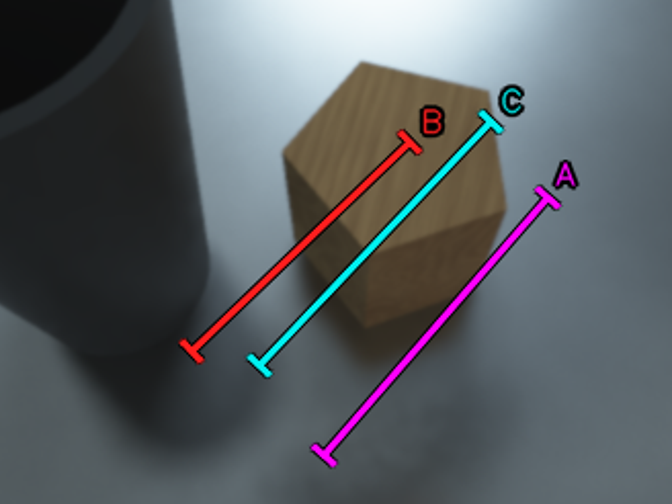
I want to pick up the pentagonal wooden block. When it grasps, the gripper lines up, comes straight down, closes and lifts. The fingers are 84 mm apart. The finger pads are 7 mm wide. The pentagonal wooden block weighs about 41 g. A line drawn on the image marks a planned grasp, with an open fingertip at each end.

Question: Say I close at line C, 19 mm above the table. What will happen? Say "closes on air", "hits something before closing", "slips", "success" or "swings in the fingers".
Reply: success
